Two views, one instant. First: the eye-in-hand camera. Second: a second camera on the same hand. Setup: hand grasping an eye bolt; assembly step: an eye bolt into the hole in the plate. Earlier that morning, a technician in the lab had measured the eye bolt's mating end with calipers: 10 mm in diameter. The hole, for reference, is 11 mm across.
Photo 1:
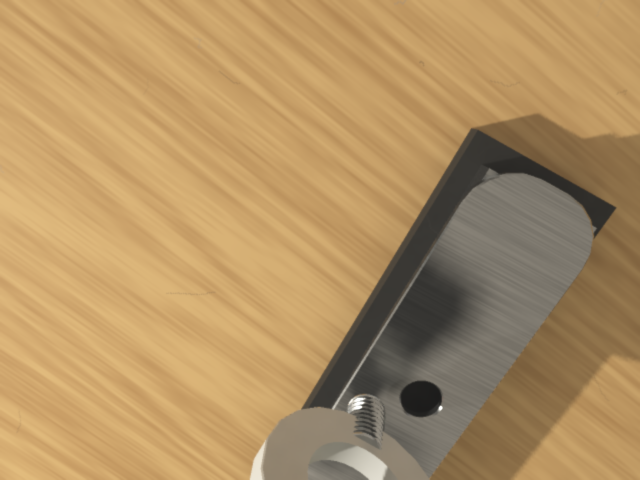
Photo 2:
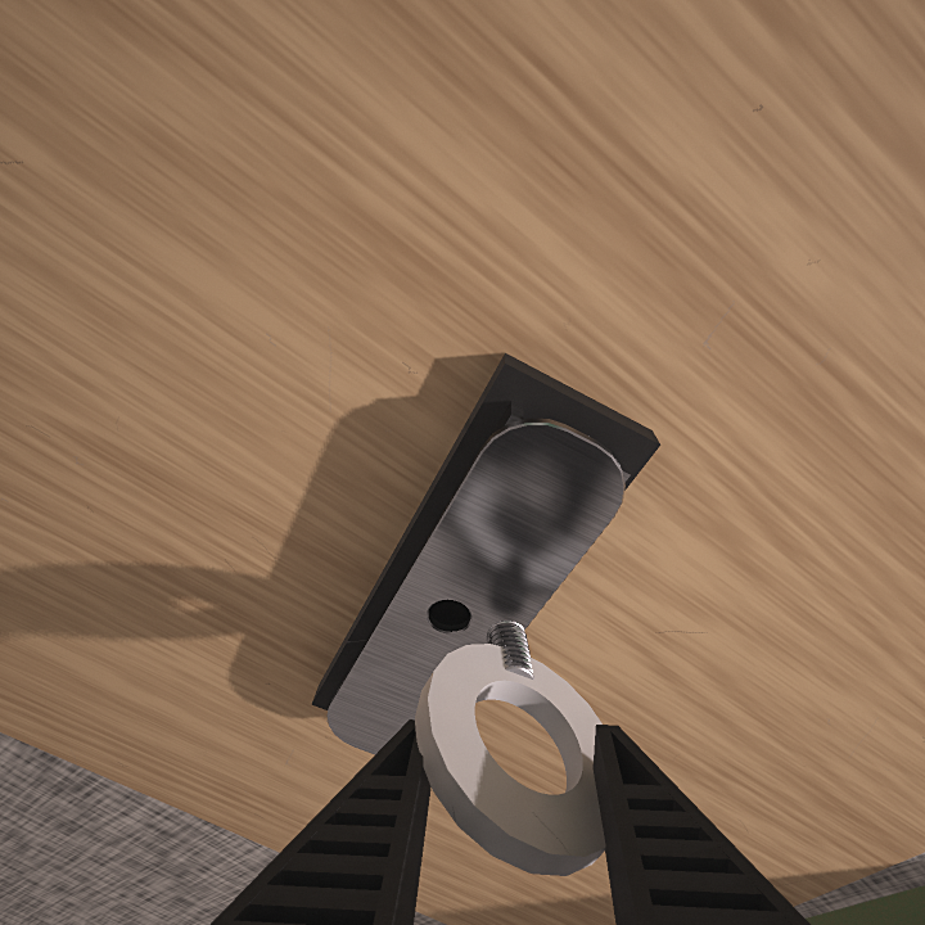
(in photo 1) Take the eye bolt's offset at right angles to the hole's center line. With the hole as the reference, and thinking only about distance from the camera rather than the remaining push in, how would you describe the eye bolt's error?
Closer to the camera than the target
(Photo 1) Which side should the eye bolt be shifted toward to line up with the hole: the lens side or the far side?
the far side
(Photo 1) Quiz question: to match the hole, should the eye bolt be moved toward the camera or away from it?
Away from it
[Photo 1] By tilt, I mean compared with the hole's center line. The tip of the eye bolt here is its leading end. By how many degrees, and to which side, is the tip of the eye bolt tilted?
6° to the right
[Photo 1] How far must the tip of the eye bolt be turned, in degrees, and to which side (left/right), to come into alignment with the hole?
6 degrees, left
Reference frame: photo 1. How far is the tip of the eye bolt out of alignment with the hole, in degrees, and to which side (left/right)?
6 degrees, right
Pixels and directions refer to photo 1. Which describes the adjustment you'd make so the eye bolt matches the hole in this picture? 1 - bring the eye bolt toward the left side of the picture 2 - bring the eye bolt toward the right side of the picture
2
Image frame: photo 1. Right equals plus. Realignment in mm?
14 mm
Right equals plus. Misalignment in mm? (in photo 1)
-14 mm
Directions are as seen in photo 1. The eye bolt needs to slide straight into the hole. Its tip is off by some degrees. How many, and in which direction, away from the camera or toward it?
3 degrees, toward the camera.
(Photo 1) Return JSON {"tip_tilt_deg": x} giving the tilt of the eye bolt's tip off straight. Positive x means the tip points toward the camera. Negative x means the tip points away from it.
{"tip_tilt_deg": 3}
